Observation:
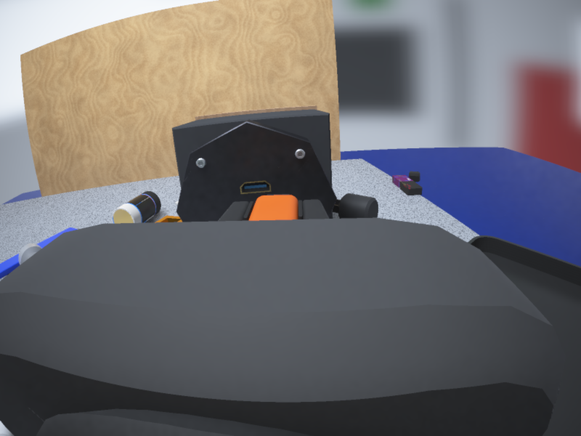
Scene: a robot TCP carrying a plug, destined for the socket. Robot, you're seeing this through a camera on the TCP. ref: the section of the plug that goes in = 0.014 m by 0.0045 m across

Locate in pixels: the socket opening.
(255, 187)
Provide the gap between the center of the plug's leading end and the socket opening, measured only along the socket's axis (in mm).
19
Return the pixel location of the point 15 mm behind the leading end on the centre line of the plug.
(276, 211)
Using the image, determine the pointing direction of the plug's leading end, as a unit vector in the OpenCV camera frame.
[0.02, -0.38, 0.92]
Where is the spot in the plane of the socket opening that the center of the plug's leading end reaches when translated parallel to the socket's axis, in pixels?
(277, 187)
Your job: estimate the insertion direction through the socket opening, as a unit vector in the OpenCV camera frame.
[-0.06, -0.36, 0.93]
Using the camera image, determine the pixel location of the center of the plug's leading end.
(278, 198)
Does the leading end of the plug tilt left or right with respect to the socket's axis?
Right
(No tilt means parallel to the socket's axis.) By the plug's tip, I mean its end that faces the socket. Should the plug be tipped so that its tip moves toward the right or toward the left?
Its tip should move toward the left.
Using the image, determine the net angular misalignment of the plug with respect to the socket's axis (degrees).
4.7
